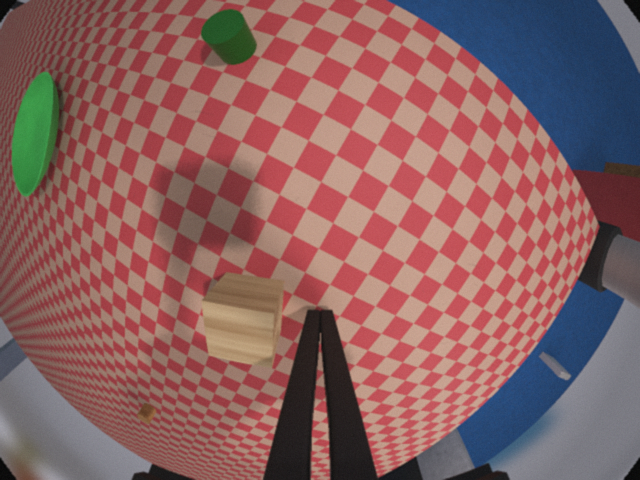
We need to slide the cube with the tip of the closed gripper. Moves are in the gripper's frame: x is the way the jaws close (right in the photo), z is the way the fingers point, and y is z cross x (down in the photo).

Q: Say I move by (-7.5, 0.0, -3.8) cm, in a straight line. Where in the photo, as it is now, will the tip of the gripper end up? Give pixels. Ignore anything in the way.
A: (194, 347)

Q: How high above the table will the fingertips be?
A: 4.6 cm

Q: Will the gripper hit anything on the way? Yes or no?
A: Yes
